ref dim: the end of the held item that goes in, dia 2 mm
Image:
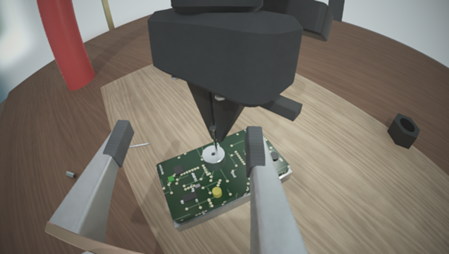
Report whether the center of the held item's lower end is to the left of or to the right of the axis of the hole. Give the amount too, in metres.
Right, 0.0028 m
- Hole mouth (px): [213, 153]
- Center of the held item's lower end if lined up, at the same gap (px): [213, 153]
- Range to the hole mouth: 15.1 cm
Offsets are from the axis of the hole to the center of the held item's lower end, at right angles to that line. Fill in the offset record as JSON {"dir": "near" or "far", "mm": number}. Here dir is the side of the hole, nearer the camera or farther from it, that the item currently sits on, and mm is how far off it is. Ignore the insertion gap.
{"dir": "near", "mm": 2.6}
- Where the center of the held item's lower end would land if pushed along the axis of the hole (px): [217, 155]
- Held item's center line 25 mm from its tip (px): [213, 132]
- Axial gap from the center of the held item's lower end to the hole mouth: 0.0002 m
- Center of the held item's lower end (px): [217, 155]
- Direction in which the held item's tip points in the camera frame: [0.06, 0.74, 0.67]
